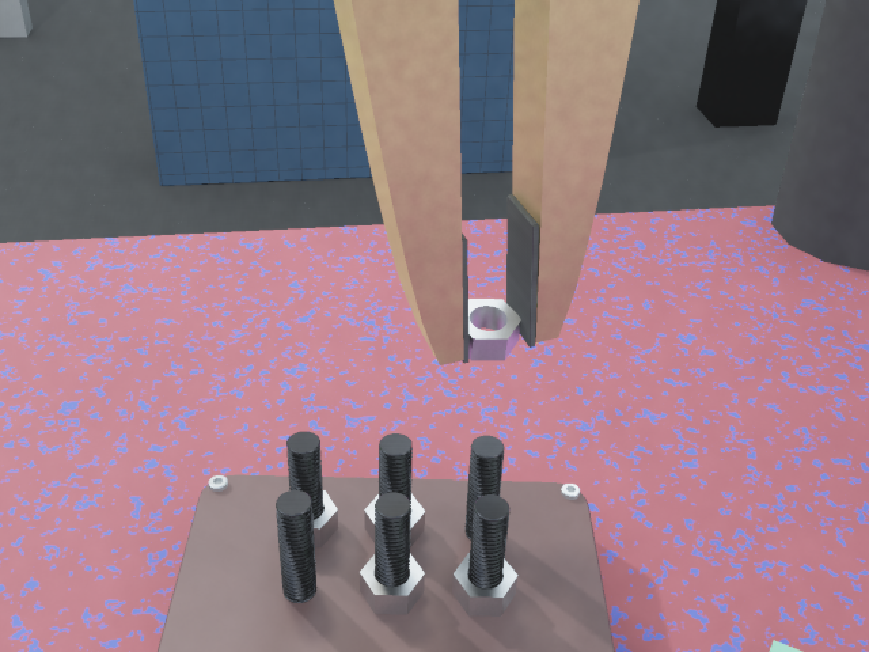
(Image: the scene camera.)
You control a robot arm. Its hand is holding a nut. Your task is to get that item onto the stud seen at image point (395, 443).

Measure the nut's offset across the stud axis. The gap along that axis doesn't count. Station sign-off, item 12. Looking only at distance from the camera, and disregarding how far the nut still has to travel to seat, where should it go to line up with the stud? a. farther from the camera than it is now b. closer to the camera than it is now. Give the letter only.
b

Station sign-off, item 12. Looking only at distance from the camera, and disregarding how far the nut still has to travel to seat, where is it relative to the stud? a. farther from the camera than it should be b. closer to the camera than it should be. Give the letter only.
a

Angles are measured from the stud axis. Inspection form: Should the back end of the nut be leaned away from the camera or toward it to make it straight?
The back end should be leaned 7.6° away from the camera.

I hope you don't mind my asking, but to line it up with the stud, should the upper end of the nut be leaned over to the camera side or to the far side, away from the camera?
Far side

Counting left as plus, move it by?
24 mm

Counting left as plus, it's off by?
-24 mm

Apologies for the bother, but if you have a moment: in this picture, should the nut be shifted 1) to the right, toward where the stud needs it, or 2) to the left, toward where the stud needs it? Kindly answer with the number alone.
2
